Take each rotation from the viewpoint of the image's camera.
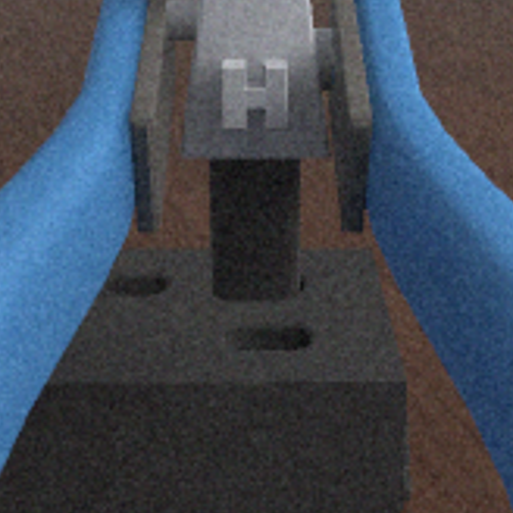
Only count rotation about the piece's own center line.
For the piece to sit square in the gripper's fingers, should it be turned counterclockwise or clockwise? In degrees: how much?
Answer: 0°
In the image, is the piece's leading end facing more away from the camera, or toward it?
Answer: away
